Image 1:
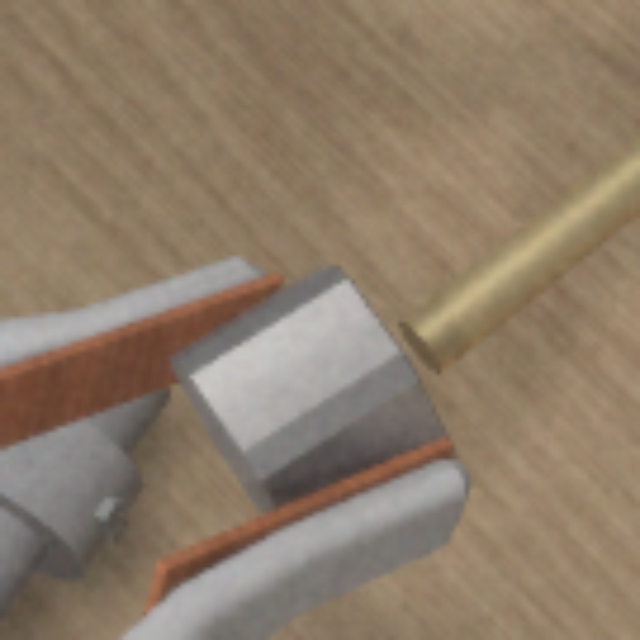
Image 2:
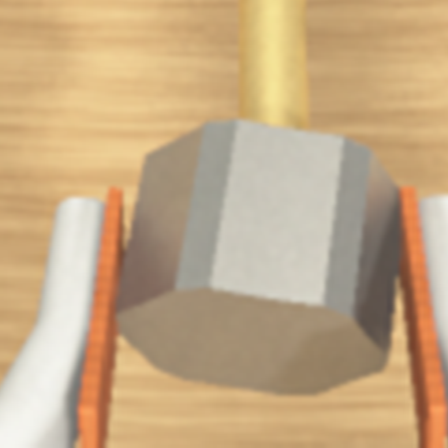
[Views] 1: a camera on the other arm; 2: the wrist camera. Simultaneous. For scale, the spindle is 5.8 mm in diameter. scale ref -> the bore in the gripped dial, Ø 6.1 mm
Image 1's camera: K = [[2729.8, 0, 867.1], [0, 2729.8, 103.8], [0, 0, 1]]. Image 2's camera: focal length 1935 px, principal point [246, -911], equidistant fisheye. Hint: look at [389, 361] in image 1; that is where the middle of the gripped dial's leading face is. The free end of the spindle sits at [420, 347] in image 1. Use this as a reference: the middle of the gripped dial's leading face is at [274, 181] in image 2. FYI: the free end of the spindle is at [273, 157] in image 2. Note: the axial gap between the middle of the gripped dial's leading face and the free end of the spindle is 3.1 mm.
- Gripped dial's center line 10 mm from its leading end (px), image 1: [288, 425]
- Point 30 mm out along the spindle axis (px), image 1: [136, 571]
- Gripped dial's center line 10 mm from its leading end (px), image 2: [258, 287]
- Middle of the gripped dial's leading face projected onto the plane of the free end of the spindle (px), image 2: [274, 148]
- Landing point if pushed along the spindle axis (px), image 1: [417, 339]

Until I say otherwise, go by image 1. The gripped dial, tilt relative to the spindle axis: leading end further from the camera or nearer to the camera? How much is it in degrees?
5° nearer

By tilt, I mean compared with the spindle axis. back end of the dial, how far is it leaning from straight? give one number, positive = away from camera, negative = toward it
+5°

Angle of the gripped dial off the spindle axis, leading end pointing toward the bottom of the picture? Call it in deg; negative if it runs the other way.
6

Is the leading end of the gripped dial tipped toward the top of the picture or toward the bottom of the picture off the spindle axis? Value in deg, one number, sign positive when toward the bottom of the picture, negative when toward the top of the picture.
6
